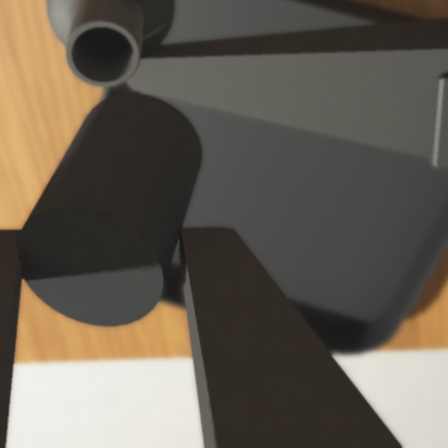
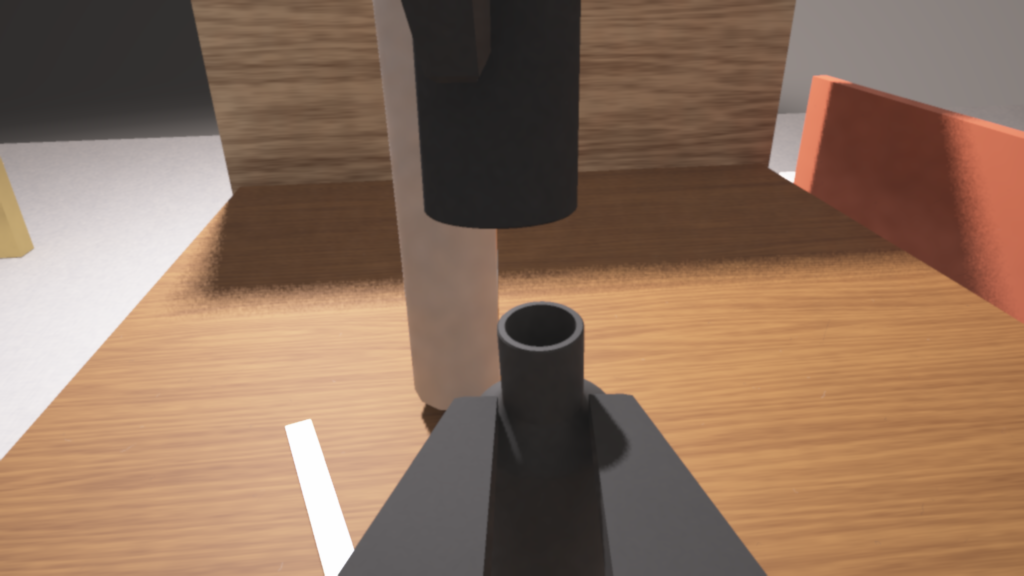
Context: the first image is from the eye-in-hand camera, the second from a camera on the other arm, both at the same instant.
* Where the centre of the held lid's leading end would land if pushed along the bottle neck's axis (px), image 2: (510, 354)
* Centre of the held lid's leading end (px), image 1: (140, 146)
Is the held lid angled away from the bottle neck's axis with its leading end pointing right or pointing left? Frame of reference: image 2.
Left
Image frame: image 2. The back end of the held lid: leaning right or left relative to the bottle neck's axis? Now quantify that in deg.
Right, 2°
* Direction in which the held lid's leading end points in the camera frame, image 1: [0.30, -0.48, 0.82]
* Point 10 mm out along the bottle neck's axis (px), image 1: (97, 86)
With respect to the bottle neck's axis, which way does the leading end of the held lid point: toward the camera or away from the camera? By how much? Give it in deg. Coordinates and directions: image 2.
Toward, 11°
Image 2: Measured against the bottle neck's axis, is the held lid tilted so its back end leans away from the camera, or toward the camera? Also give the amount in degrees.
Away, 11°
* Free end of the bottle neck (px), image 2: (540, 324)
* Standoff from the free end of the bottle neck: 2.06 cm
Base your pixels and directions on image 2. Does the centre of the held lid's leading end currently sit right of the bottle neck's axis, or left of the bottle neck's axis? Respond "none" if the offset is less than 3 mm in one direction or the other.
Left
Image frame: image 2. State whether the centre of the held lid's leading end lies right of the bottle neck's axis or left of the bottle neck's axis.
Left
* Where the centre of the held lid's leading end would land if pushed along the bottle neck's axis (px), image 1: (145, 74)
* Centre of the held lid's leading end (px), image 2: (500, 208)
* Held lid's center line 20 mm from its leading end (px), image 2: (495, 14)
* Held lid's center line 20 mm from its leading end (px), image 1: (99, 240)
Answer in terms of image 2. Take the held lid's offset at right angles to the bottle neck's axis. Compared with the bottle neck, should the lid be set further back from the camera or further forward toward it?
Further back
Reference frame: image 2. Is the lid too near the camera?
Yes
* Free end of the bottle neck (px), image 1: (102, 55)
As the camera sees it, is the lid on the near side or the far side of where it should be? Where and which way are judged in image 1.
the far side
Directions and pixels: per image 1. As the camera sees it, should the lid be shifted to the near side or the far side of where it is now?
the near side
